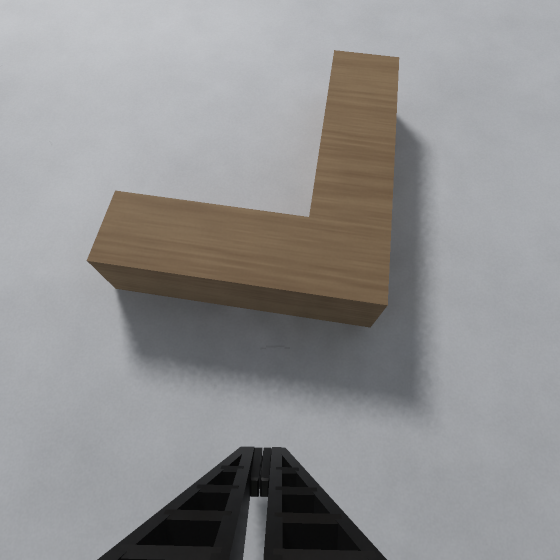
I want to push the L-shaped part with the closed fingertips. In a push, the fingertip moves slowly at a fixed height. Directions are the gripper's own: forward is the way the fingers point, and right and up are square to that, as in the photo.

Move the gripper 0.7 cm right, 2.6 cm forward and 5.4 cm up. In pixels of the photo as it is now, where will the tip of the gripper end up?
[291, 265]

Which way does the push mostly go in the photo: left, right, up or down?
up

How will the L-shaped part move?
It slides along with almost no turn.
